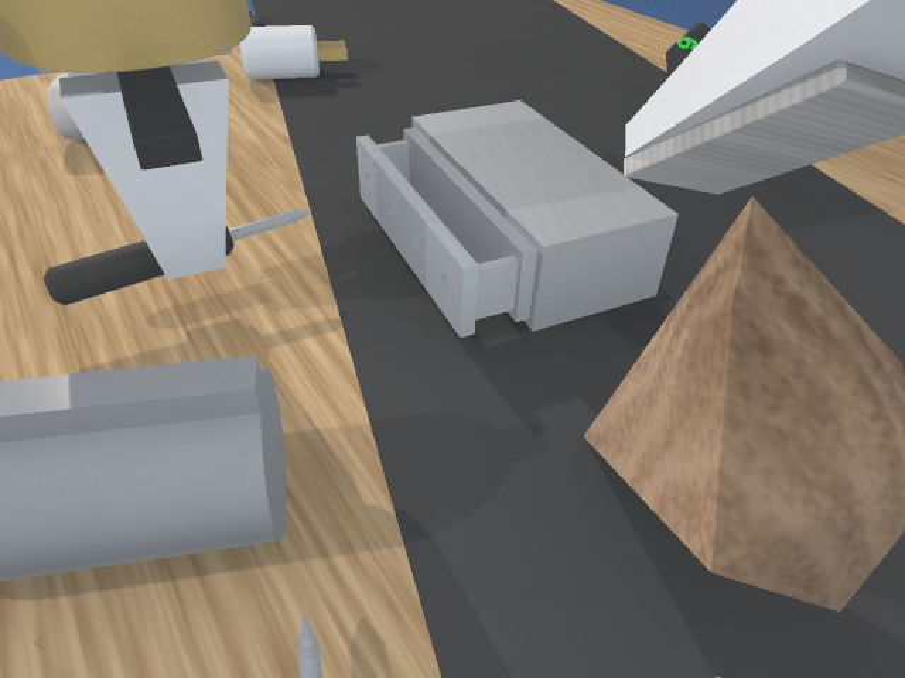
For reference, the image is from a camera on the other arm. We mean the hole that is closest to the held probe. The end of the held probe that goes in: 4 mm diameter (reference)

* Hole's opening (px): [390, 209]
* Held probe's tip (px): [311, 211]
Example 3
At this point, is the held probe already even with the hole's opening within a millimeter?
No
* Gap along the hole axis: 27.6 mm
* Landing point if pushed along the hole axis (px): [390, 195]
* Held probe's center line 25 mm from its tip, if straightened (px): [233, 226]
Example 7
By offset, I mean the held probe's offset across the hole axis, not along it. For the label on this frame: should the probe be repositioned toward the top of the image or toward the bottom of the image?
Bottom
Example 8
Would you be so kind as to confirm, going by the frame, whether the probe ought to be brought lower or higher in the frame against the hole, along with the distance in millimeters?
Lower, 4.7 mm
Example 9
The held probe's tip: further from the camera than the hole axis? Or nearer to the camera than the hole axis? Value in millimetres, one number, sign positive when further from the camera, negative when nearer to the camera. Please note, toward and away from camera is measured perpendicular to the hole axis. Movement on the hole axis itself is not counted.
-2.8
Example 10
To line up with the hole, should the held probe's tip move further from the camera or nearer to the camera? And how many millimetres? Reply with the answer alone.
Further, 2.8 mm
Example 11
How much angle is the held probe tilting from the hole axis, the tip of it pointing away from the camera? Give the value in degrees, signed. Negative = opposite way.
3
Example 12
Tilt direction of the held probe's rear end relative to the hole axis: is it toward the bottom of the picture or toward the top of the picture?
Down
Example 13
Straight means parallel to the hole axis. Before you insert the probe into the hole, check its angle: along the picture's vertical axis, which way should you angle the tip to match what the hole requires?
Down
